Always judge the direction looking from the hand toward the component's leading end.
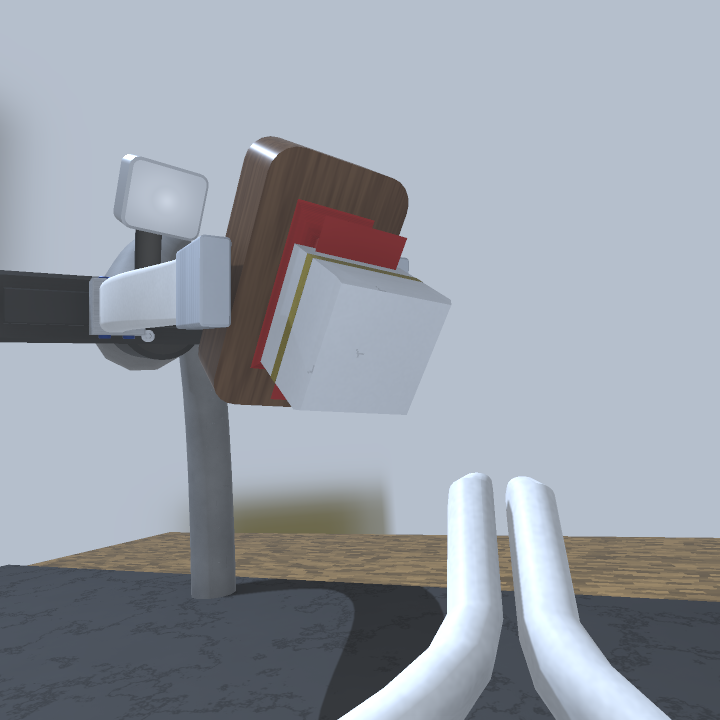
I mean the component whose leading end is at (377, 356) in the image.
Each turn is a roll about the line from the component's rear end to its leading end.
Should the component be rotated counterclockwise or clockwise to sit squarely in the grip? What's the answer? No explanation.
clockwise
